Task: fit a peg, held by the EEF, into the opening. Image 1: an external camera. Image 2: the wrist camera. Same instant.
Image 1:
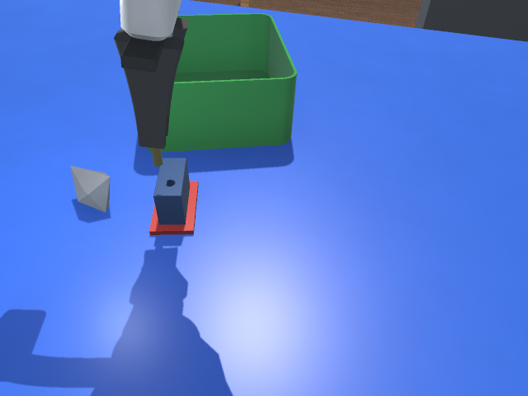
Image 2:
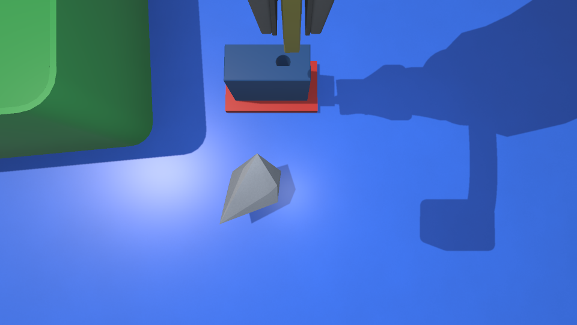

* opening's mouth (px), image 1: (169, 183)
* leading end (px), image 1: (157, 163)
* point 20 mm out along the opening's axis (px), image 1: (166, 161)
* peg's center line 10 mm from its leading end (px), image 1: (155, 151)
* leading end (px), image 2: (291, 48)
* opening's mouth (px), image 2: (283, 61)
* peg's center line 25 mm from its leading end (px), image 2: (291, 7)
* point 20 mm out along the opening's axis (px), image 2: (281, 39)
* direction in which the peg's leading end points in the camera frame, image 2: [0.01, 0.12, 0.99]
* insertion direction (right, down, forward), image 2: [0.00, 0.11, 0.99]
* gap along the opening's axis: 21.9 mm
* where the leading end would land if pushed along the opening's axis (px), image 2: (291, 71)
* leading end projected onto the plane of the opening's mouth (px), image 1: (161, 187)
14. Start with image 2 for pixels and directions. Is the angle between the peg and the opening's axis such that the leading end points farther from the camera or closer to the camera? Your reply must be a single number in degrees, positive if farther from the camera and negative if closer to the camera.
-0.8
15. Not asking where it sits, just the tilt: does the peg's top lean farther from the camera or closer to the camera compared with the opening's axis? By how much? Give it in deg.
farther, 0.8°
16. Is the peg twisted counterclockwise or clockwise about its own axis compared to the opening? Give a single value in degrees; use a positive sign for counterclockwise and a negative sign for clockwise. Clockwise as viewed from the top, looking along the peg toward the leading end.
0.0
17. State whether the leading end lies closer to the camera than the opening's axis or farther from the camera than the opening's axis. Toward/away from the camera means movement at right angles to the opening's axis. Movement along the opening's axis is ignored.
closer
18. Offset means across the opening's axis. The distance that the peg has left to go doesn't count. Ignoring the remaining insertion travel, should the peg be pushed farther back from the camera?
Yes.
